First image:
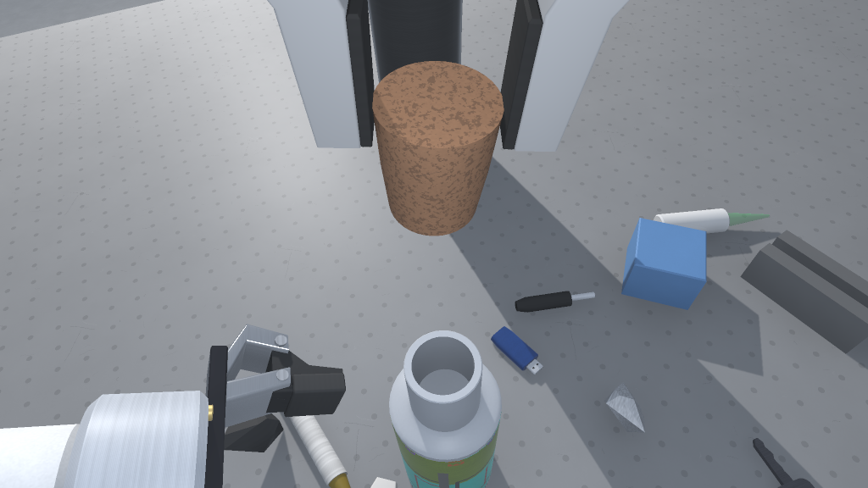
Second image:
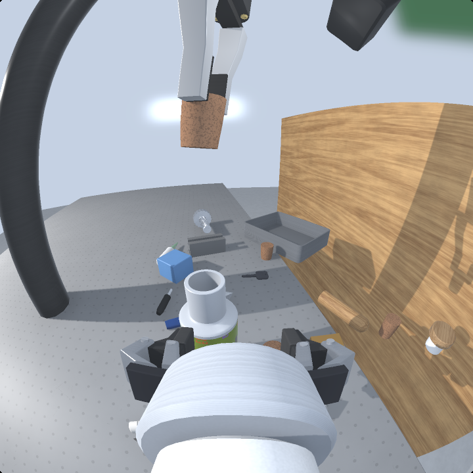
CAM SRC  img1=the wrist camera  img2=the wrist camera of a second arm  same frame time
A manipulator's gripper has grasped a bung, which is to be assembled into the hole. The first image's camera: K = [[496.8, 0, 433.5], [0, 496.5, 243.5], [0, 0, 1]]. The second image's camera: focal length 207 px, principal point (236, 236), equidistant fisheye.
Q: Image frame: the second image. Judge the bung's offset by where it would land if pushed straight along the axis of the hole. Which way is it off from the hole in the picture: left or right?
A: Right
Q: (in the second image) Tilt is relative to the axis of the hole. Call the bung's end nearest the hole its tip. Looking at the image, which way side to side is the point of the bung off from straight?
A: Left
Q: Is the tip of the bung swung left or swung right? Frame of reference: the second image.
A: It's swung left.
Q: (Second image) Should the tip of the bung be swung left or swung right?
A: It should be swung right.
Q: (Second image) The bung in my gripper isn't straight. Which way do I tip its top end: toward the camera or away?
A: Toward the camera.
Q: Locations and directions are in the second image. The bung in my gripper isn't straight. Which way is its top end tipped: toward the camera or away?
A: Away from the camera.
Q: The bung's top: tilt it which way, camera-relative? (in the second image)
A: Toward the camera.
